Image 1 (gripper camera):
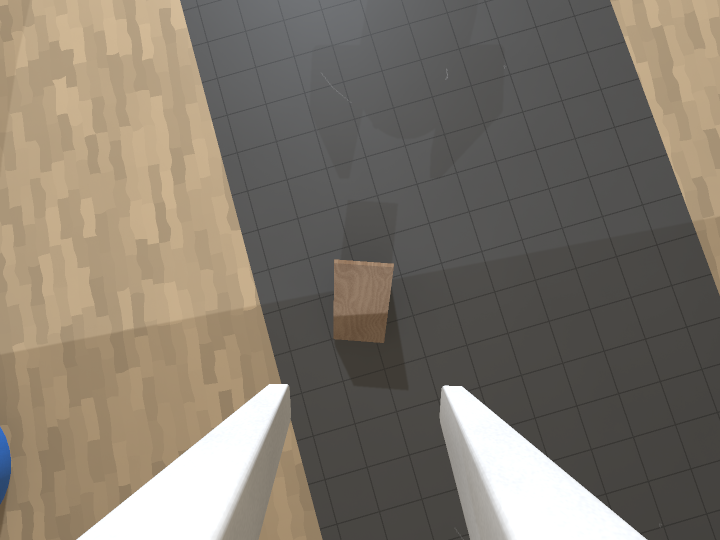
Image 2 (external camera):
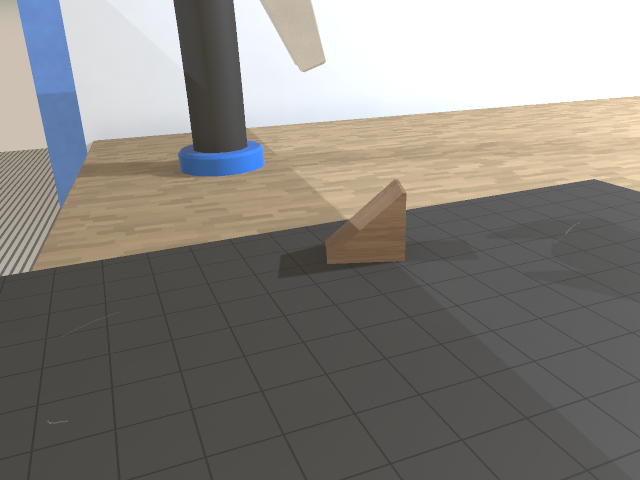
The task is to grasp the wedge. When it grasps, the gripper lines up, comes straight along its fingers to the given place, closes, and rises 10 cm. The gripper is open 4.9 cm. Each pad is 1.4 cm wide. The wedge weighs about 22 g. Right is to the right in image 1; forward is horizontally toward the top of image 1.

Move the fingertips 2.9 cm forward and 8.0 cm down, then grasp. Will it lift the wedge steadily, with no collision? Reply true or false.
false

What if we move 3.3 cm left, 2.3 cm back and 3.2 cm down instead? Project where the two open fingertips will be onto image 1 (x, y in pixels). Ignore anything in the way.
[226, 434] and [344, 435]

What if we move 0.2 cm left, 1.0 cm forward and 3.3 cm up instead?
[251, 395] and [459, 398]
